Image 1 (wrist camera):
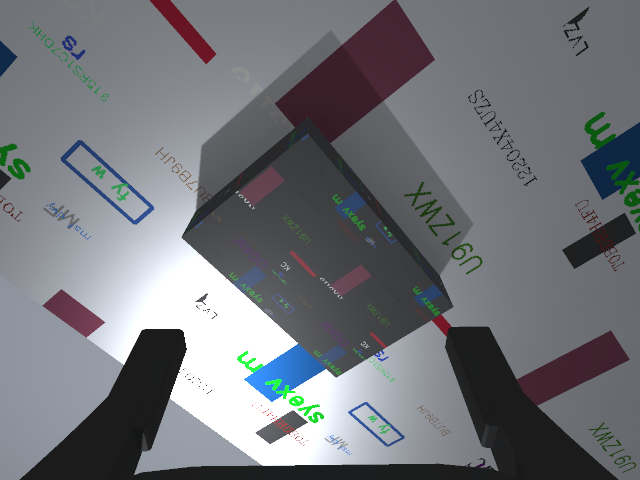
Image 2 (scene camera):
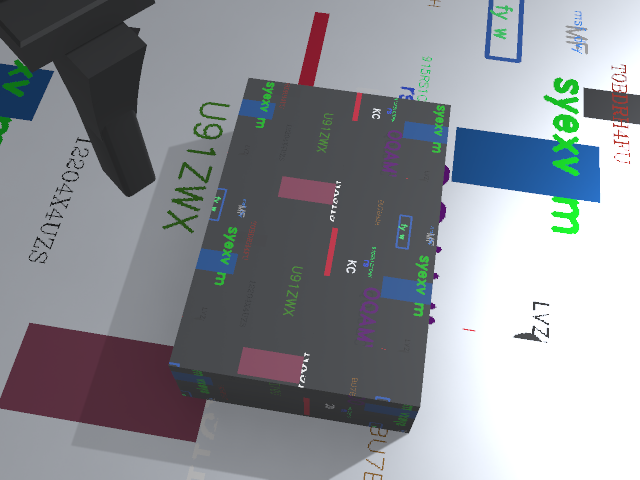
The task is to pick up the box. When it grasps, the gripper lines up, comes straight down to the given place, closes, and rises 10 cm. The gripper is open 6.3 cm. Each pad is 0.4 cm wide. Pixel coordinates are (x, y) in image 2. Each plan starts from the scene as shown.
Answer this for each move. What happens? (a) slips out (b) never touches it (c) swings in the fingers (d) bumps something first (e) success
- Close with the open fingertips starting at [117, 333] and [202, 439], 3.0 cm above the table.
b
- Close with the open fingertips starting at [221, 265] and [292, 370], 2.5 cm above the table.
d
